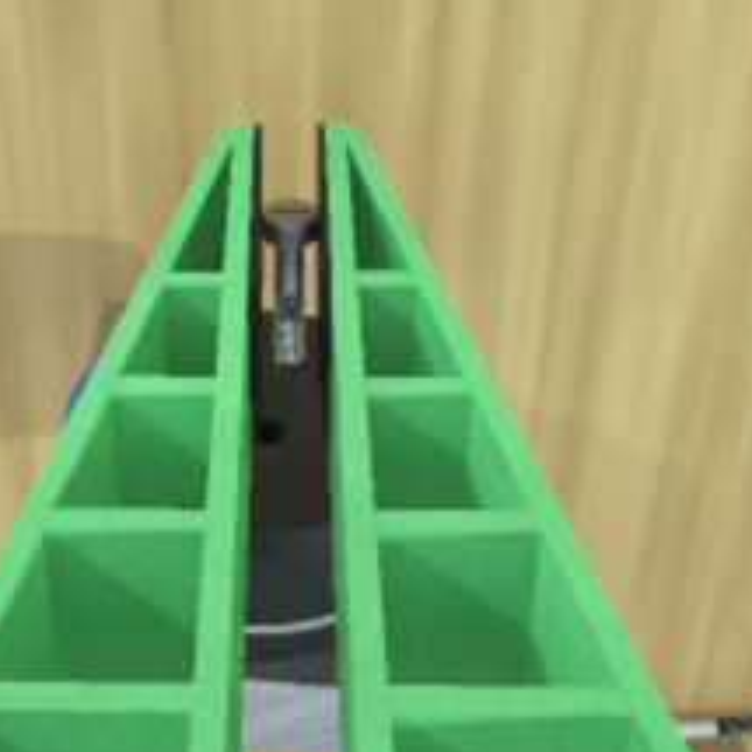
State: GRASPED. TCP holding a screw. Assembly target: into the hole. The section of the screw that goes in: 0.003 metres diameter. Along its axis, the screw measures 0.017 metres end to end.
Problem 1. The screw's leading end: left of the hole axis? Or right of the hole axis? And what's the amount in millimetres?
Right, 1.9 mm
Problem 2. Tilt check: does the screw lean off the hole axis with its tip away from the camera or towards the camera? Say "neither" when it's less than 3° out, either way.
neither
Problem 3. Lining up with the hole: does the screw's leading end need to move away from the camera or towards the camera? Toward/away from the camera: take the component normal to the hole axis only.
Away
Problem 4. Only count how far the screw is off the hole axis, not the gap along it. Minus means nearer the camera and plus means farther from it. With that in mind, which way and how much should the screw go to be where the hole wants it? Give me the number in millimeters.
+4.2 mm
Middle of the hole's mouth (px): [267, 431]
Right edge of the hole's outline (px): [287, 432]
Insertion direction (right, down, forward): [-0.04, 0.85, 0.53]
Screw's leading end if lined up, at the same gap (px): [273, 330]
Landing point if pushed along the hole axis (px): [282, 458]
